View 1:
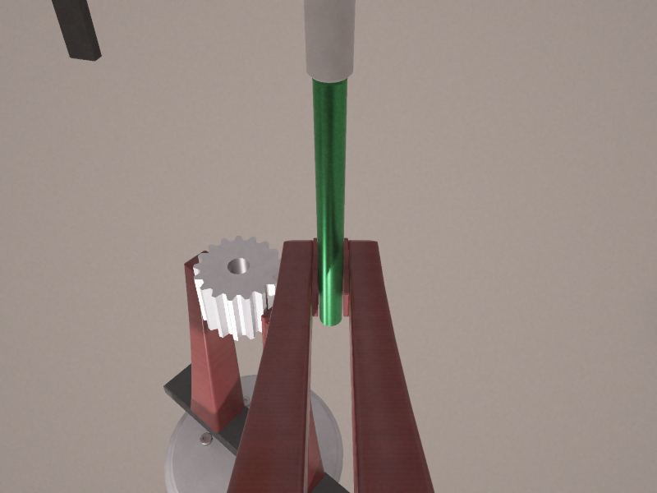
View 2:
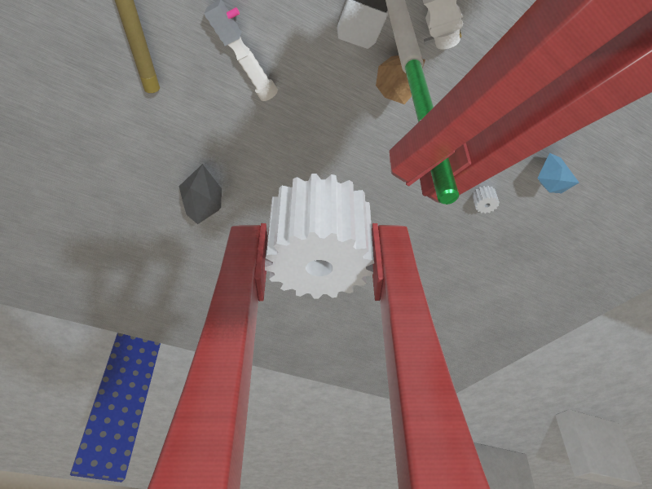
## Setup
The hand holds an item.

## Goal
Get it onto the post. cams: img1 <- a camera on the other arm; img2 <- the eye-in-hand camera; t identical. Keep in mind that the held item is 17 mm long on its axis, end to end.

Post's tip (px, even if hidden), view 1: (330, 318)
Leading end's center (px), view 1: (238, 266)
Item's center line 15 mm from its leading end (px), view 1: (243, 302)
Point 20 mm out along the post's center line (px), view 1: (331, 366)
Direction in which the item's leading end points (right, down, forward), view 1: [0.05, -0.72, -0.70]
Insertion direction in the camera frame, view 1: [0.00, -0.72, -0.70]
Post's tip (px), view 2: (448, 198)
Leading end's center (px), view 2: (320, 210)
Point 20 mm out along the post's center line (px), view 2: (467, 267)
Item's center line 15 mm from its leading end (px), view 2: (319, 262)
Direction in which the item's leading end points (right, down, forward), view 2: [0.00, -0.77, 0.64]
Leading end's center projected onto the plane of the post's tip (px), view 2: (319, 201)
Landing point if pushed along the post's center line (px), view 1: (237, 258)
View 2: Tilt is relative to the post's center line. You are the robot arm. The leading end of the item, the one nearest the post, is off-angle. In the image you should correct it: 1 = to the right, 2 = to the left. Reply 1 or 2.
2
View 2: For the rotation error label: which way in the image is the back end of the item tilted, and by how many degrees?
Left, 1.9°
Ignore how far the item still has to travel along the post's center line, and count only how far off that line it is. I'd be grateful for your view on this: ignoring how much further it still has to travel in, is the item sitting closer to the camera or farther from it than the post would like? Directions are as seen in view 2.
closer
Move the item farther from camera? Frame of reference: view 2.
Yes
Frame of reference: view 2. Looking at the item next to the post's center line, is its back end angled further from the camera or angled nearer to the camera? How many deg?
Nearer, 2.0 degrees
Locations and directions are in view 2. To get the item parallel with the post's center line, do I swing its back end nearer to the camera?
No
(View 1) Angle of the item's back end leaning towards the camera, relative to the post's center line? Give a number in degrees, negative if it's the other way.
-0.6
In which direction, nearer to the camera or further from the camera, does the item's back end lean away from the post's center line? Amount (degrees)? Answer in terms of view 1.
Further, 0.6 degrees
